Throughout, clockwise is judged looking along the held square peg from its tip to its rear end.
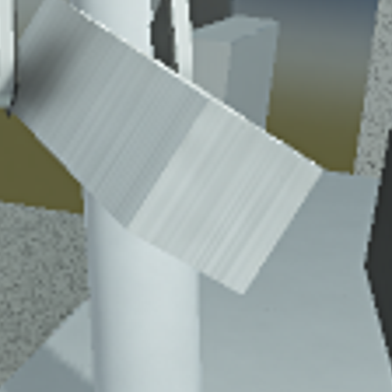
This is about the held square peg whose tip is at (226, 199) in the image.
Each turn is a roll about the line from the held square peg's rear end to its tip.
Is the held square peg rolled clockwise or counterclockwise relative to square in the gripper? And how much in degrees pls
Clockwise, 30 degrees
